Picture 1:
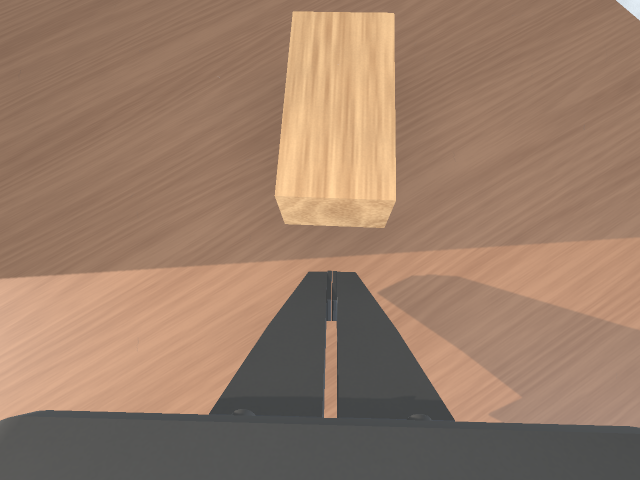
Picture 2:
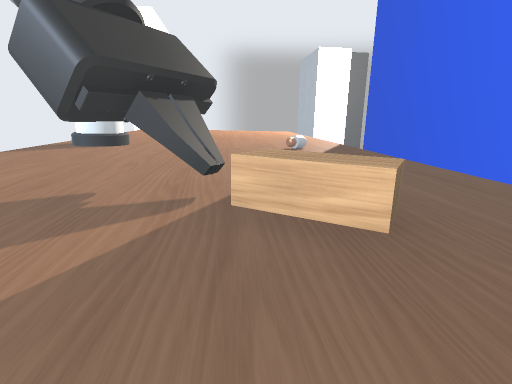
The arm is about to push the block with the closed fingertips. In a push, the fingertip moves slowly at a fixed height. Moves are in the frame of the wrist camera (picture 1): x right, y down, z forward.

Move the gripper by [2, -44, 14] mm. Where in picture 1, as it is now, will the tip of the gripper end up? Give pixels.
[335, 171]

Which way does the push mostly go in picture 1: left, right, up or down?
up

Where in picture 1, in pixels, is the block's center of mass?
[338, 120]

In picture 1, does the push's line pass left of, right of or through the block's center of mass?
Through it

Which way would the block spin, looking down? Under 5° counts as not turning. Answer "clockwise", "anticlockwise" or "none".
none

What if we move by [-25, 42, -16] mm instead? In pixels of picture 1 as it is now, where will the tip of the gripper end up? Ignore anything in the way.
[260, 407]
